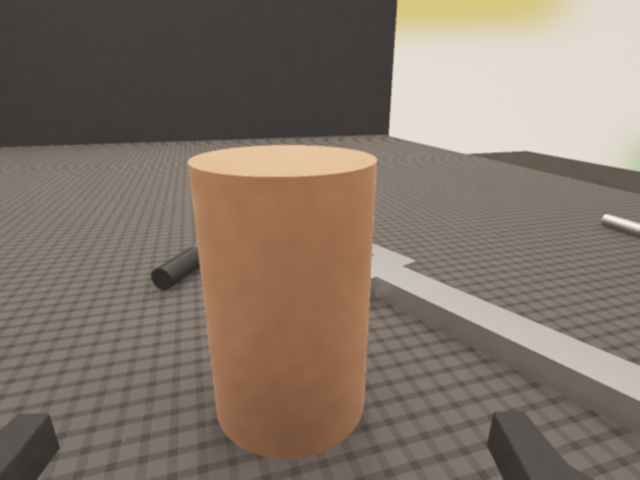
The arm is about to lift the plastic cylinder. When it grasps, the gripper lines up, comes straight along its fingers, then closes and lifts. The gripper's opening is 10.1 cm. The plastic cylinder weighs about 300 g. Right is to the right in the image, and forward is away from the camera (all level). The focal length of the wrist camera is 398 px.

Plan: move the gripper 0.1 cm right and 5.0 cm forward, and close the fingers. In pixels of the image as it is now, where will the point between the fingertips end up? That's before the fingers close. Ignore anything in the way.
(291, 316)

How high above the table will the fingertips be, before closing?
5.2 cm

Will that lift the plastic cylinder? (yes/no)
no

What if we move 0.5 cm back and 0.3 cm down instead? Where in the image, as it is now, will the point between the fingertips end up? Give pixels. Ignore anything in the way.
(271, 461)

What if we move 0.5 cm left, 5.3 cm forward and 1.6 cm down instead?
(276, 348)

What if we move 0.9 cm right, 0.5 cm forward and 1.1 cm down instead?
(314, 446)

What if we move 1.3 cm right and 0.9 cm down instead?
(330, 458)

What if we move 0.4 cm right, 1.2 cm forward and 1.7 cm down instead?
(294, 442)

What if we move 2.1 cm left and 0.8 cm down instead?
(188, 457)

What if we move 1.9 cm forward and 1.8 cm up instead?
(278, 320)
